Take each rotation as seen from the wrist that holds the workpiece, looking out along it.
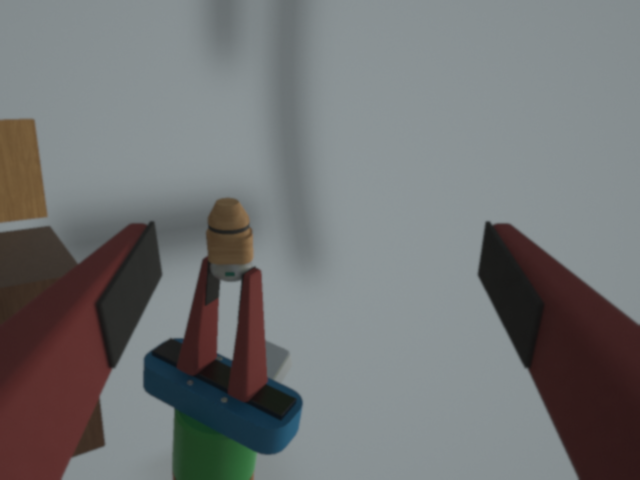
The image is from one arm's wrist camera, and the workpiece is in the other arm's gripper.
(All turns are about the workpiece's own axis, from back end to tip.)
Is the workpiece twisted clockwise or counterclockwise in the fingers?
clockwise

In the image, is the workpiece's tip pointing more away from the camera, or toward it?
toward
